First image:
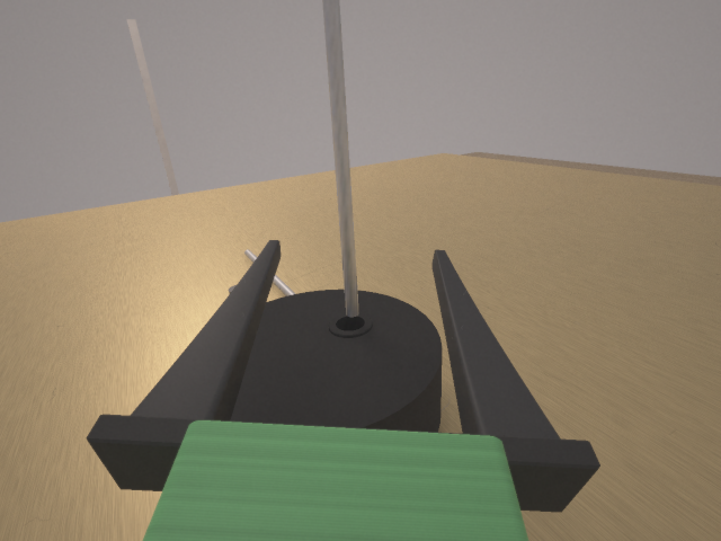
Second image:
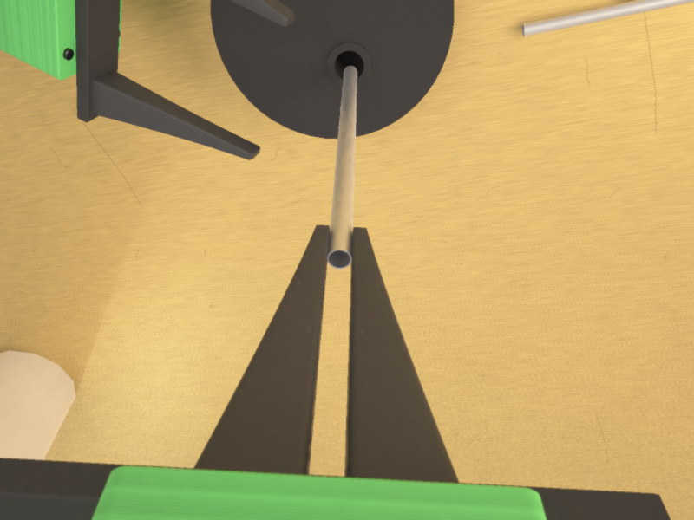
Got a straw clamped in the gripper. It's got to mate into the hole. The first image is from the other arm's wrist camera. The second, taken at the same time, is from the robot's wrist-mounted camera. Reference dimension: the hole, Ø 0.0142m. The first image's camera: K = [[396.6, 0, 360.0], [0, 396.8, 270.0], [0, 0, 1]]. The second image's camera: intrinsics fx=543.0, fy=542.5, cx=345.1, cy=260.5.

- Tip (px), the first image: [352, 314]
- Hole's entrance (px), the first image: [350, 323]
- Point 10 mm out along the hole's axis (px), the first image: [348, 305]
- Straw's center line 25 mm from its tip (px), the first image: [349, 266]
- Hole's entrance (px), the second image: [349, 66]
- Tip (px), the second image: [350, 72]
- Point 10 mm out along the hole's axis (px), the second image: [347, 72]
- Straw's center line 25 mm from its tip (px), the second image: [349, 91]
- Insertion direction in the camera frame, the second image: [0.06, -0.58, 0.81]
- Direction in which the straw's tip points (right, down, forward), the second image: [0.03, -0.61, 0.80]
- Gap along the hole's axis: 4.2 mm
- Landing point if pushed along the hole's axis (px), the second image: [351, 69]
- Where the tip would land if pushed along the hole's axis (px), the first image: [353, 321]
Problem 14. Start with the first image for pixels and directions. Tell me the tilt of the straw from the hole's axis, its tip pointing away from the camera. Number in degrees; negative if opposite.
-2.5
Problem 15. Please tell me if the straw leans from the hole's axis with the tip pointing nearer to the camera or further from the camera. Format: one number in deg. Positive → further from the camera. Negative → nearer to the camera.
-2.5
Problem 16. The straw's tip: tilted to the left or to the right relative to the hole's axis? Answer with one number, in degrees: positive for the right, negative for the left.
-0.9
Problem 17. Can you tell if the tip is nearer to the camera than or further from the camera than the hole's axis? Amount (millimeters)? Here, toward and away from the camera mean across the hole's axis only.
1.3 mm further
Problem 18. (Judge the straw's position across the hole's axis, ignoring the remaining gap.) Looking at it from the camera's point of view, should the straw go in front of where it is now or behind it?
front
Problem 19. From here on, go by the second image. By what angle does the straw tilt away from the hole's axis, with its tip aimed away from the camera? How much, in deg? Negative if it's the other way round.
-1.0
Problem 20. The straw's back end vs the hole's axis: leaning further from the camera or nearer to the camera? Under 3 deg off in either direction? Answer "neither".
neither
